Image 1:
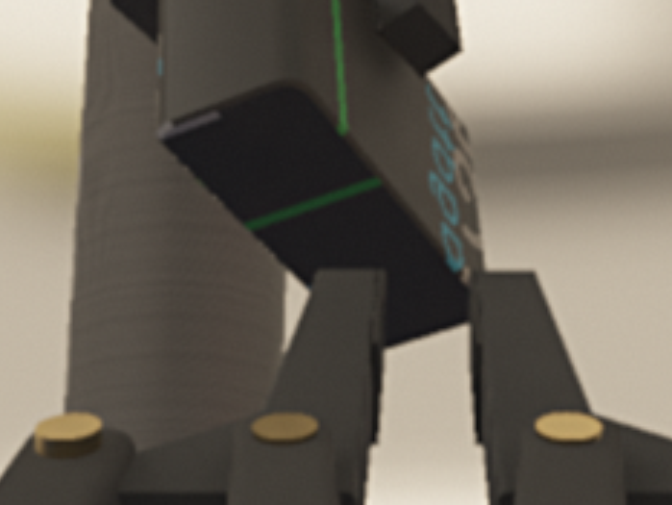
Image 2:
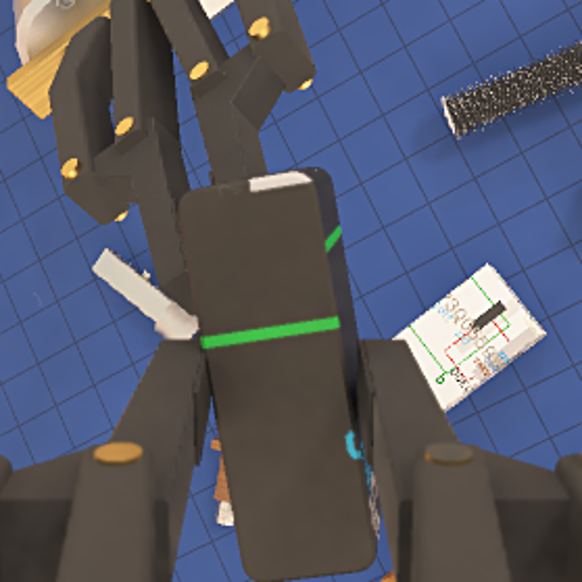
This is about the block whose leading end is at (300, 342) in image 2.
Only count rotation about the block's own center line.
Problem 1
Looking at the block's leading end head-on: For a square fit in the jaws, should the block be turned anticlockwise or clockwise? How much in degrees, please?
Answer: 9.8° anticlockwise
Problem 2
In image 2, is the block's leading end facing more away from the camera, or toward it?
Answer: Away
